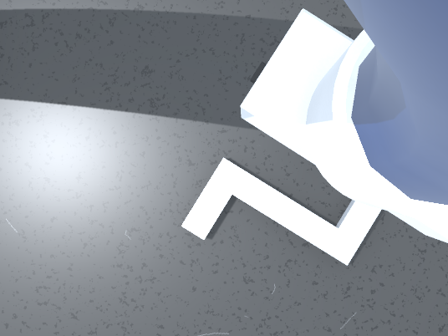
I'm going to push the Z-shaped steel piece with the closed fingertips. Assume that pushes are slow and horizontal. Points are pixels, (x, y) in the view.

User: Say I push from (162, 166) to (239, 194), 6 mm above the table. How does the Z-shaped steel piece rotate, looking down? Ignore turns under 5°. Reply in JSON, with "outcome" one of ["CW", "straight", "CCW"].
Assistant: {"outcome": "straight"}
